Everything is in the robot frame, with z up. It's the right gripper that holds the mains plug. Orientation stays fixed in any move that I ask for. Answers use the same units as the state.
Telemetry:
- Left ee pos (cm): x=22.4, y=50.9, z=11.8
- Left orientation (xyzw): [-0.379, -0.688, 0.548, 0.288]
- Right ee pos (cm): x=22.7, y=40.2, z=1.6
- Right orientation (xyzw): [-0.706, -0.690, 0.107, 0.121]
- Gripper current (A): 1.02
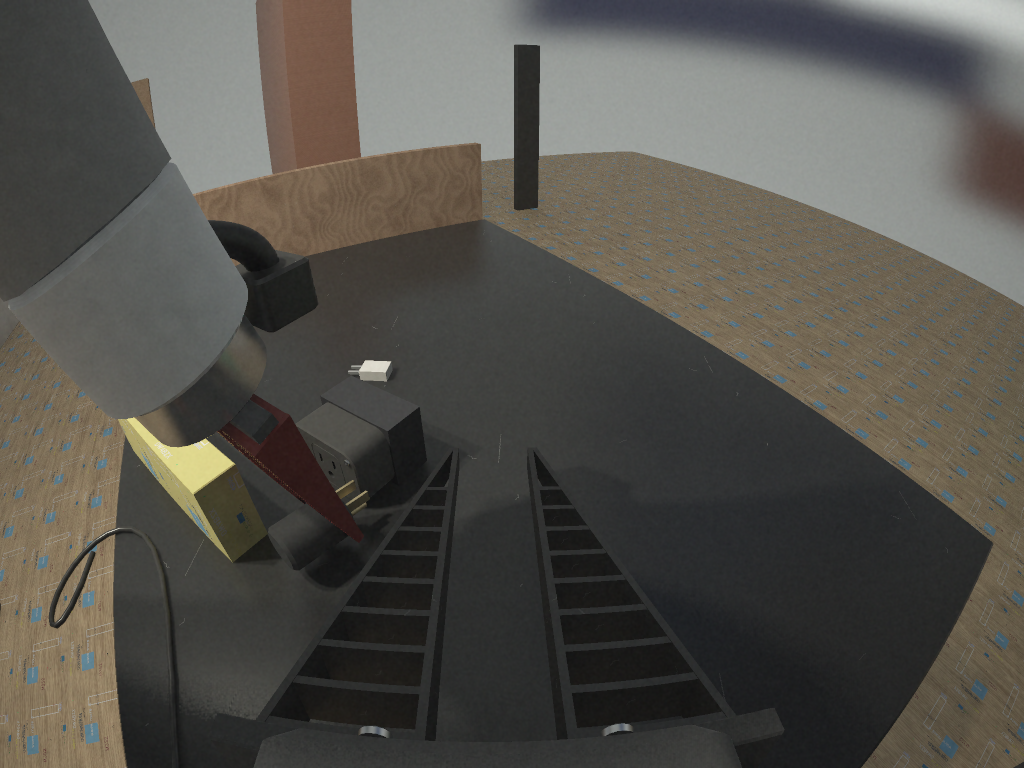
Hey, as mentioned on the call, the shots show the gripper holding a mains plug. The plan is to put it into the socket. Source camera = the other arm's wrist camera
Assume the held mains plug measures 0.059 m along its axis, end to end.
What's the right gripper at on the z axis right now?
1.6 cm
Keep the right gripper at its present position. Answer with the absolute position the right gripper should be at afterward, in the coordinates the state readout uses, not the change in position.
x=22.7, y=40.2, z=1.6
